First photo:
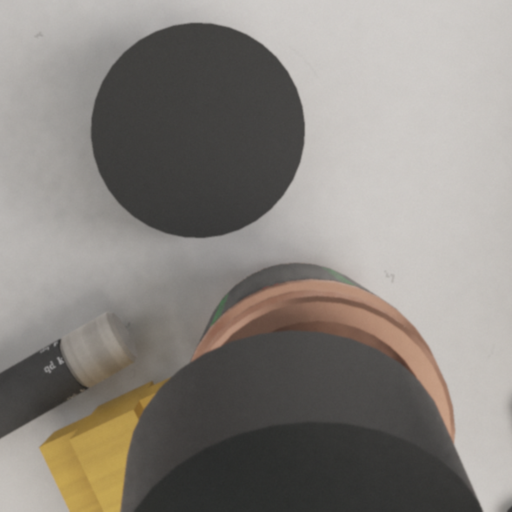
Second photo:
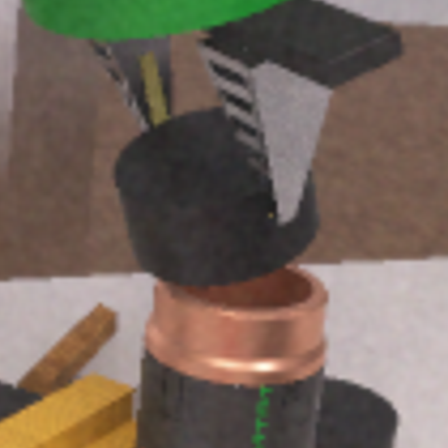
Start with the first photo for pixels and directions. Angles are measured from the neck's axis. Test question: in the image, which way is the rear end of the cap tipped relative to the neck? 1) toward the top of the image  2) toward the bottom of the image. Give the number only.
2

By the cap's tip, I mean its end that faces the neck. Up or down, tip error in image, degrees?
Up 21°

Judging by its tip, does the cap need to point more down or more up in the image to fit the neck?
down

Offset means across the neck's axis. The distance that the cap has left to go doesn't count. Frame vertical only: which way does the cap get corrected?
Toward the top

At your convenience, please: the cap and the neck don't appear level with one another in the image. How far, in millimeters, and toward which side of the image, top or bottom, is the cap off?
Toward the bottom, 3.3 mm

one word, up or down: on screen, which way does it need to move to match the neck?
up

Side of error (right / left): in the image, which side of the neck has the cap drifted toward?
Left

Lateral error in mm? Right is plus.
-5.4 mm

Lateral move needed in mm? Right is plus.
5.4 mm

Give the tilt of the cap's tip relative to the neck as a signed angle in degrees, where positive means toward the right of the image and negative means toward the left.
-3°

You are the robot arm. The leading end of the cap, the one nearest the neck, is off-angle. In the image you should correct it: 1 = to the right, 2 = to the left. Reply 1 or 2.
1

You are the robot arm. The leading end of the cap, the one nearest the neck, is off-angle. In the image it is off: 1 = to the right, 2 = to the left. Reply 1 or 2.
2
